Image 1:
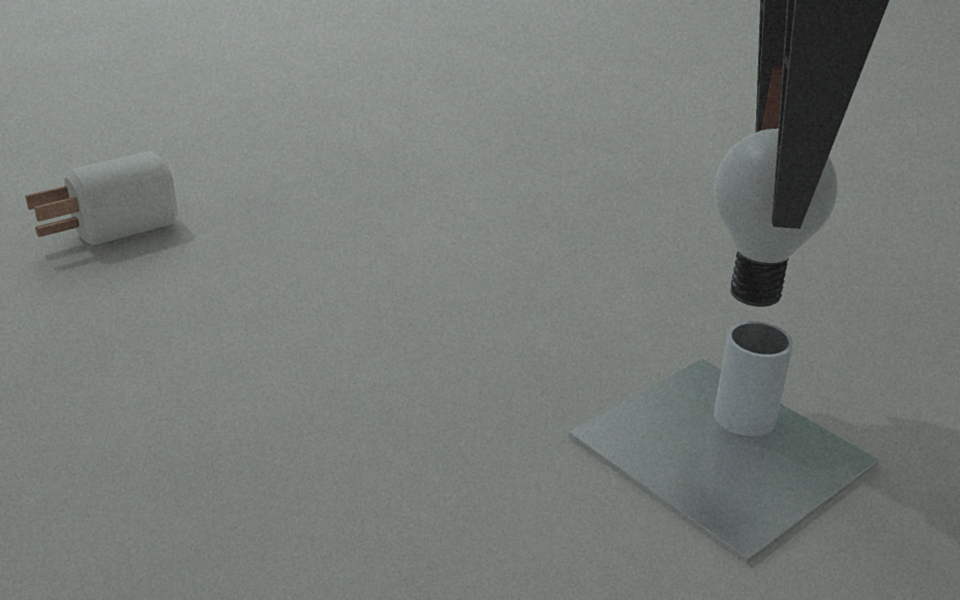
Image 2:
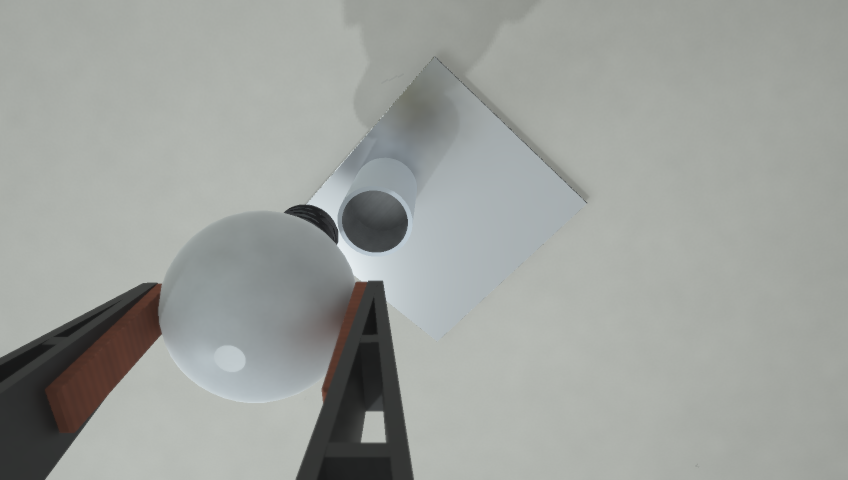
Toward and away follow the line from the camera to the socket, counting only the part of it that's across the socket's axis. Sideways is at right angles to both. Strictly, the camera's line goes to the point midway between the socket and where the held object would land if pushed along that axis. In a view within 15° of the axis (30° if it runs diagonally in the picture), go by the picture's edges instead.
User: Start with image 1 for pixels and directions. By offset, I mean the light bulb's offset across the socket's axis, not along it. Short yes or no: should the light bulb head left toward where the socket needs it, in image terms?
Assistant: No
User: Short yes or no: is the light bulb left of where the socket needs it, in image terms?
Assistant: Yes
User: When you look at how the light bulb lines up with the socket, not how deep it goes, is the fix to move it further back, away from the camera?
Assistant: No
